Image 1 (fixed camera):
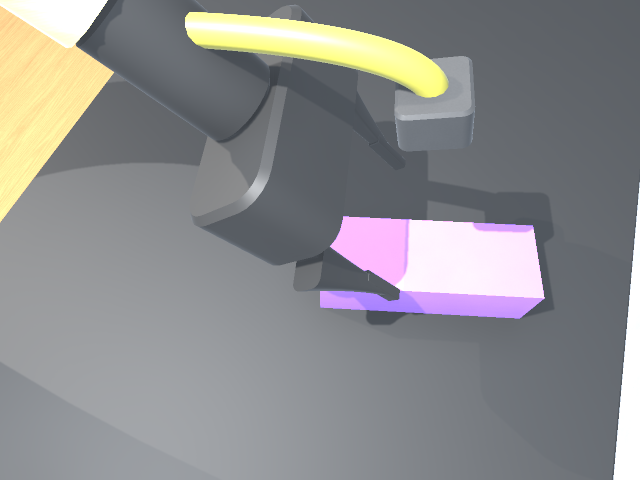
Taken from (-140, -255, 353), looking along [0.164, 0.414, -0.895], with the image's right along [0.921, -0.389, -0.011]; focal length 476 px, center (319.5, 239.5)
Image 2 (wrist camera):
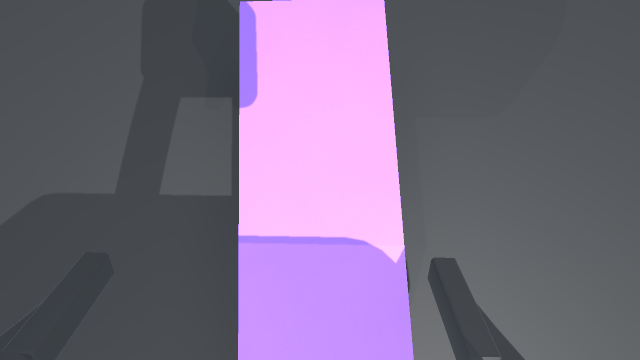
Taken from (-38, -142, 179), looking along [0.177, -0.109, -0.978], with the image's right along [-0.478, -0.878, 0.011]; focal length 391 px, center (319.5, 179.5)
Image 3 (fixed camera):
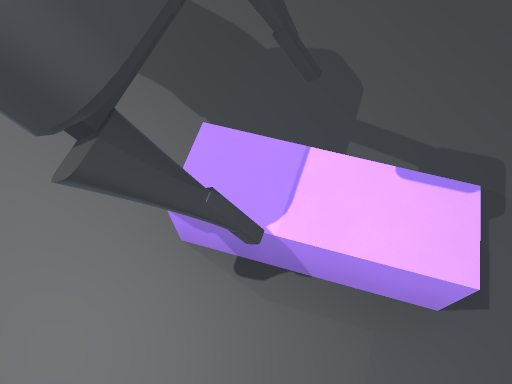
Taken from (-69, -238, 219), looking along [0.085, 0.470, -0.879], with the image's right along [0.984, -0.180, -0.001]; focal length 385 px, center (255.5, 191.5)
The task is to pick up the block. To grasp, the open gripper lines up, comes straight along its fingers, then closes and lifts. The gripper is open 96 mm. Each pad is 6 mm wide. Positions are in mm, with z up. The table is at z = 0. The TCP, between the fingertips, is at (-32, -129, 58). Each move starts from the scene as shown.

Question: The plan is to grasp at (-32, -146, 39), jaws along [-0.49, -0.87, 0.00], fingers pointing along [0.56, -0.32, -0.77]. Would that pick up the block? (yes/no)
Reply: yes

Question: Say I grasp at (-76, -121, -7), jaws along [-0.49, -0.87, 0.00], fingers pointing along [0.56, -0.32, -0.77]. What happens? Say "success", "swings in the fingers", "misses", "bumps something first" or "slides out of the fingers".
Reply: bumps something first

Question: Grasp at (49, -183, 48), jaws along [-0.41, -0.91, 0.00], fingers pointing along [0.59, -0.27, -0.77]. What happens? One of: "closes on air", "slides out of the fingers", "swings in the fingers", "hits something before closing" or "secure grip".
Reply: slides out of the fingers

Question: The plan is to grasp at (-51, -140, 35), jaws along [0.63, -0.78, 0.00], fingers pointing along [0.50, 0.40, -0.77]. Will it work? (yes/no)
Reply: no

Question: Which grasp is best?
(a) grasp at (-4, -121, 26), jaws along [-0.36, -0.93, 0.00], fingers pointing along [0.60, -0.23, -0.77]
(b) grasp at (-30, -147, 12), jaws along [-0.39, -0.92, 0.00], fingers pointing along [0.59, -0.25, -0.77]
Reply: (b)

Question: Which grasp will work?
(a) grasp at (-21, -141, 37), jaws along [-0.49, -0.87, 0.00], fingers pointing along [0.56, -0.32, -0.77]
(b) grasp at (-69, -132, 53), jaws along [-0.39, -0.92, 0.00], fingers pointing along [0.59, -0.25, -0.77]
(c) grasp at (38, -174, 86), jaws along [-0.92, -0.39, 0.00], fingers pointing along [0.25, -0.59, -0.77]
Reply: (a)

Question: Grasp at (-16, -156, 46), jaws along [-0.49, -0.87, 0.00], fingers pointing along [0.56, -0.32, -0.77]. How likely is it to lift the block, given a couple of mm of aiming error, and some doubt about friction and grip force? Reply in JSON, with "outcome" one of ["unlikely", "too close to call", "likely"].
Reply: {"outcome": "too close to call"}
